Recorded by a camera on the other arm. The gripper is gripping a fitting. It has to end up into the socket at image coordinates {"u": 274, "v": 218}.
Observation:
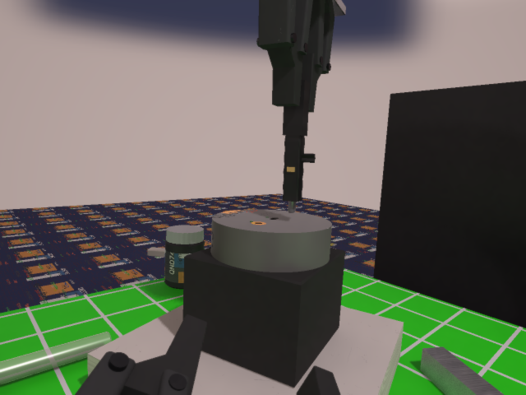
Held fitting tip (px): (291, 212)
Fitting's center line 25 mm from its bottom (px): (293, 172)
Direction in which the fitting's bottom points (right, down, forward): [-0.03, 0.99, 0.16]
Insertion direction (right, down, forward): [-0.05, 0.99, 0.13]
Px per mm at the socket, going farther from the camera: 0.3
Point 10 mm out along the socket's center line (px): (275, 203)
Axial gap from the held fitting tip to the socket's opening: 5.7 mm
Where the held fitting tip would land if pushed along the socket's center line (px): (291, 221)
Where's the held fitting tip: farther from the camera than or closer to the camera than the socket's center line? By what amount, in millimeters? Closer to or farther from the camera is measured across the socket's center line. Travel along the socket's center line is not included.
Hard to tell from this view: probably between 19.0 mm closer and 4.0 mm closer. A closer look or another angle would help.
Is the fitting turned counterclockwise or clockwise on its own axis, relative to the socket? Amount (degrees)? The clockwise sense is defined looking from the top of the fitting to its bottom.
Unclear from this view: probably between 3 degrees clockwise and 35 degrees counterclockwise. A closer look or another angle would help.
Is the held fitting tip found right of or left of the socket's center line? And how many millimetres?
10.8 mm right
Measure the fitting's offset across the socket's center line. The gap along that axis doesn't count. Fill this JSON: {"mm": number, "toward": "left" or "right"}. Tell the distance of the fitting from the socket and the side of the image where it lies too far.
{"mm": 10.8, "toward": "right"}
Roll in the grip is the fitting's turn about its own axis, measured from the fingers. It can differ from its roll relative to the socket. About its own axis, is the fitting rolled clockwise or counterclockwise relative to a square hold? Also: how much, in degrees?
Hard to tell from this view: probably between 11 degrees clockwise and 27 degrees counterclockwise. A closer look or another angle would help.
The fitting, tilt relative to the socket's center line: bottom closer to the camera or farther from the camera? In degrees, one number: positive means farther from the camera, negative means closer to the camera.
2
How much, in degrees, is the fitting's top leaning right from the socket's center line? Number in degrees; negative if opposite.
-1
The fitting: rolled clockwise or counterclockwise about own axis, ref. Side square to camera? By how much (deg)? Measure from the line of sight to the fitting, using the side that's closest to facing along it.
Hard to tell from this view: probably between 47 degrees clockwise and 8 degrees clockwise. I'd look again from closer, or from another side.
